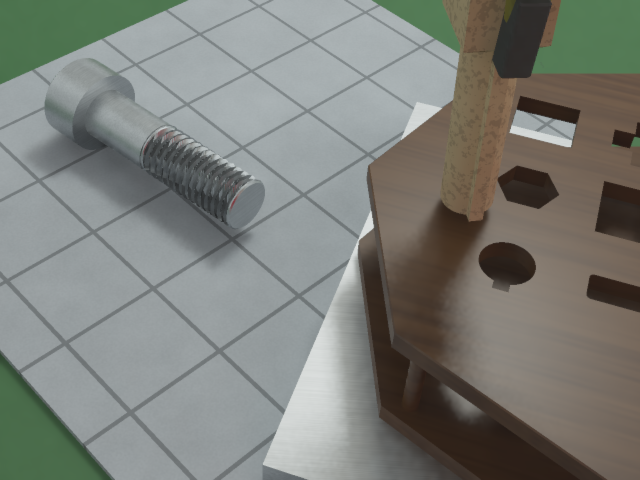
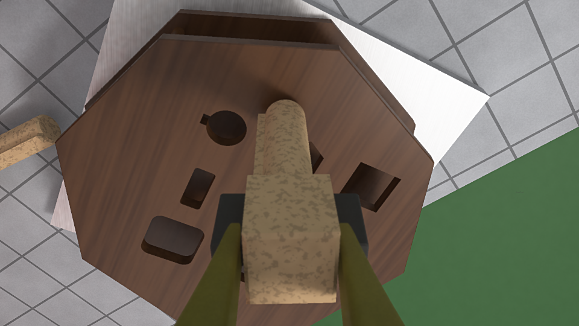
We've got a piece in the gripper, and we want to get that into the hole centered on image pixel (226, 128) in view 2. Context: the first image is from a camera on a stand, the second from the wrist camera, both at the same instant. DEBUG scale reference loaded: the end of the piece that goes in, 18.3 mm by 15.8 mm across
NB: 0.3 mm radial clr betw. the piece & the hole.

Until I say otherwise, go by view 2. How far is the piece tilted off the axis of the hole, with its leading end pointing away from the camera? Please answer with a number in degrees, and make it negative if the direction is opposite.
3

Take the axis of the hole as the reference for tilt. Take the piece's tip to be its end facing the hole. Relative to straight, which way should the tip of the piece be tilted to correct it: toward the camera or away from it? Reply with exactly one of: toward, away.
toward

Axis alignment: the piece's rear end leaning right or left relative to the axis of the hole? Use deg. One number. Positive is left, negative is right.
-1

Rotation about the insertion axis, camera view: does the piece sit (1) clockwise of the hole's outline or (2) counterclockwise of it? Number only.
2

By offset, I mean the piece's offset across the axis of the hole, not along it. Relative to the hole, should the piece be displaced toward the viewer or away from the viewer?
Away from the viewer

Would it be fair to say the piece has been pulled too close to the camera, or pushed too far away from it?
pulled
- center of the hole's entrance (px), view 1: [507, 263]
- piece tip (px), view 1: [466, 198]
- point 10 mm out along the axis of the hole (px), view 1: [514, 239]
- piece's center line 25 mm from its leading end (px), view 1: [477, 133]
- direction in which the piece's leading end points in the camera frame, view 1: [-0.01, 0.69, 0.73]
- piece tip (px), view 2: [285, 117]
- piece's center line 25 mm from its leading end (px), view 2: [286, 147]
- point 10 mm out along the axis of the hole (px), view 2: [223, 141]
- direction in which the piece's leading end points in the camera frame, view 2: [-0.03, -0.50, 0.86]
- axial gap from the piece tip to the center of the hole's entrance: 3 mm
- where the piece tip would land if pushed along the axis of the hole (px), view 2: [285, 113]
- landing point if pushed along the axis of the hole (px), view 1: [464, 205]
